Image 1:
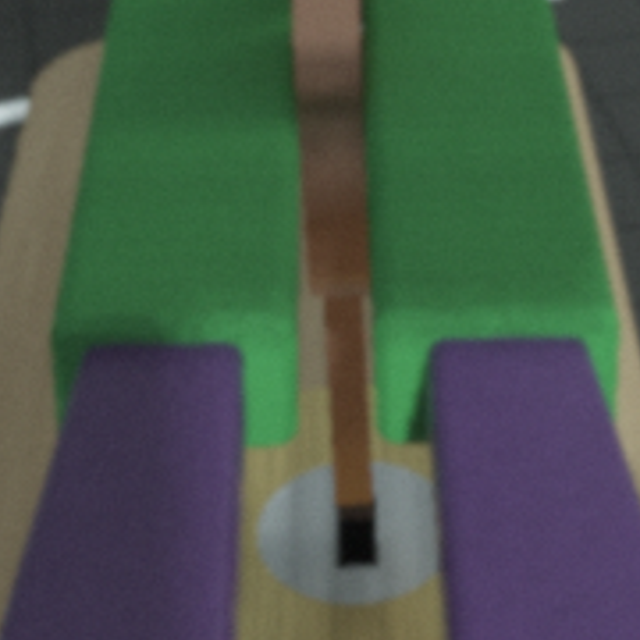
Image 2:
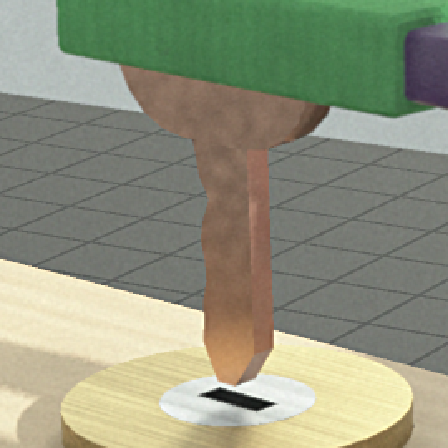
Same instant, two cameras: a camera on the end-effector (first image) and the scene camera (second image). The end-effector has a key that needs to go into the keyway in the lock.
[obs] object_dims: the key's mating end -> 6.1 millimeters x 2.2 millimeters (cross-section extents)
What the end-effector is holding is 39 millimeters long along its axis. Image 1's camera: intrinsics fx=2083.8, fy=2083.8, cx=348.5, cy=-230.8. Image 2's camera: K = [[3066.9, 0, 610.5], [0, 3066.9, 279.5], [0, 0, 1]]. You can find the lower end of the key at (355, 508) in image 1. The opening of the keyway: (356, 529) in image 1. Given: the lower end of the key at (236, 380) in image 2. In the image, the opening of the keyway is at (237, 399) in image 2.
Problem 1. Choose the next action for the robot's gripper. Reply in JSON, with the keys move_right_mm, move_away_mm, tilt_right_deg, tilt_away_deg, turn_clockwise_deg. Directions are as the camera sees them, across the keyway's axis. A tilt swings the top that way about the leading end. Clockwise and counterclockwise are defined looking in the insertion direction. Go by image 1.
{"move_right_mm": 0.0, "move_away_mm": -0.1, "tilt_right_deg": 0, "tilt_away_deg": 0, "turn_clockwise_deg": 0}
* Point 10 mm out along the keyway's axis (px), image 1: (349, 395)
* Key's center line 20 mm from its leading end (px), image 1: (340, 228)
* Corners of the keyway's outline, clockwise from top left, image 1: (335, 494), (375, 492), (378, 567), (336, 569)
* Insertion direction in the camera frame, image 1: [0.05, 0.93, 0.38]
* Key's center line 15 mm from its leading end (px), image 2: (229, 193)
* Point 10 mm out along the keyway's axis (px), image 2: (233, 277)
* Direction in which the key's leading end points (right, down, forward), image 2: [0.00, 0.95, 0.30]
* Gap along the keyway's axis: 0.002 m
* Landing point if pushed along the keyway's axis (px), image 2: (237, 399)
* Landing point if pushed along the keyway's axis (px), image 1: (356, 529)
